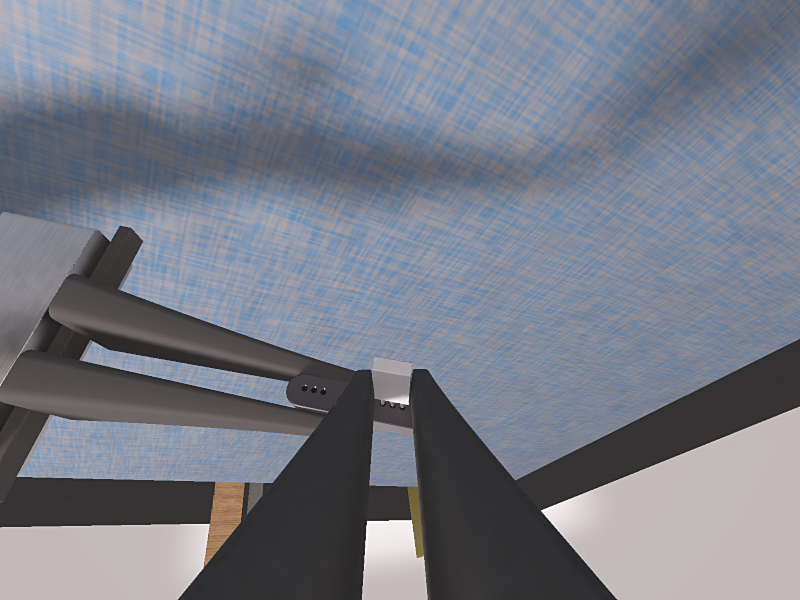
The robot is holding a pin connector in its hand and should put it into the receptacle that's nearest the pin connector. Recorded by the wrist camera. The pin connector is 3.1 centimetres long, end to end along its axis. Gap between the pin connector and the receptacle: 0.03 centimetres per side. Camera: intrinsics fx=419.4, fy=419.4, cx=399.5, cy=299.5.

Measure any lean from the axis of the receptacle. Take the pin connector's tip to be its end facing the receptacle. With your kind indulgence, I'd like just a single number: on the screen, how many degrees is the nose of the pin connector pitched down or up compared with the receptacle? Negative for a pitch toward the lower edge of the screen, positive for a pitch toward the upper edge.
-9°
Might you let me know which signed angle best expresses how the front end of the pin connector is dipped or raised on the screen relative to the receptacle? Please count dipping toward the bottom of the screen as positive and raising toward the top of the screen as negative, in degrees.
+9°
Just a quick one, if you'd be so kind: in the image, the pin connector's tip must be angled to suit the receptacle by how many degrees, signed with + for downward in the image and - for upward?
-9°
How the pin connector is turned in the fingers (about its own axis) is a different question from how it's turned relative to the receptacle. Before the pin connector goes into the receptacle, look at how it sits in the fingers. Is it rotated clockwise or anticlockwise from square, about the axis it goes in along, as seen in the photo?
It's rotated clockwise from square.
